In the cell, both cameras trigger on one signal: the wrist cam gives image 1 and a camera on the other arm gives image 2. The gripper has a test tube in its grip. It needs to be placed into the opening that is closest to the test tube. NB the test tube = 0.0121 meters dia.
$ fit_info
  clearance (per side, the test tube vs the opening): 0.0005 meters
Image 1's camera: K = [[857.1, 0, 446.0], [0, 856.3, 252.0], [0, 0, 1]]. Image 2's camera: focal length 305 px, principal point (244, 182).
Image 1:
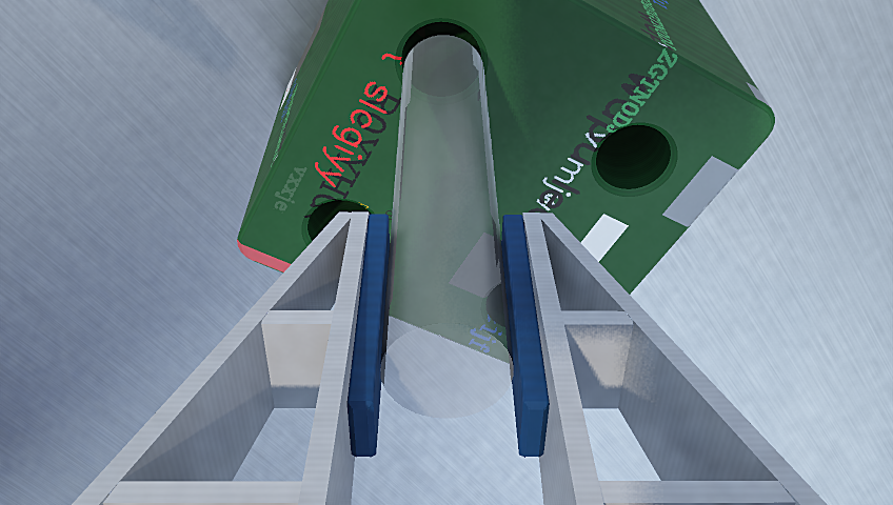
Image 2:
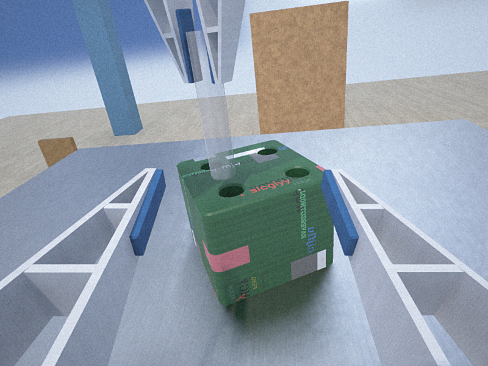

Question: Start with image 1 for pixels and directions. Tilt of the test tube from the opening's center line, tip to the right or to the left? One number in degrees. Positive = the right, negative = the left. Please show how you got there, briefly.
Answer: Tip at (443, 70)
50 mm back along its center line: (445, 277)
If it were straight, that would be at (445, 277)
The difference has a component of 0.0 px to the right
At about 9.63 px/mm, that's 0.0 / 9.63 = 0.0 mm
Its back end leans asin(0.0 / 50) = 0° that way
So: 0
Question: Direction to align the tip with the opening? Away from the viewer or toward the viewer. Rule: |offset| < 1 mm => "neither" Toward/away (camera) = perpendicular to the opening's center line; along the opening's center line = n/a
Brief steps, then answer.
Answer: Image 1: tip at (443, 70), opening at (441, 62)
Image 2: tip at (223, 175), opening at (230, 190)
Let g be the gap along the axis, d the offset away from image 1's camera, and s the offset to the right in image 1
s ≈ 0.3 mm
In image 1 it looks 1.1 mm out along the axis: 0.41 g + 0.91 d = 1.1
In image 2 it looks 7.6 mm out along the axis: 0.89 g + 0.32 d + 0.33 s = 7.6
Solving: g = 9.5 mm, d = -3.1 mm
So: Away
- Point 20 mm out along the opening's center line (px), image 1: (441, 122)
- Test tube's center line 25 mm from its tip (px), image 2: (216, 125)
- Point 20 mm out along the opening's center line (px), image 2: (225, 153)
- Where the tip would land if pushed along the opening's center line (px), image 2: (226, 192)
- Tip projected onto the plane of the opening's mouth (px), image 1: (443, 44)
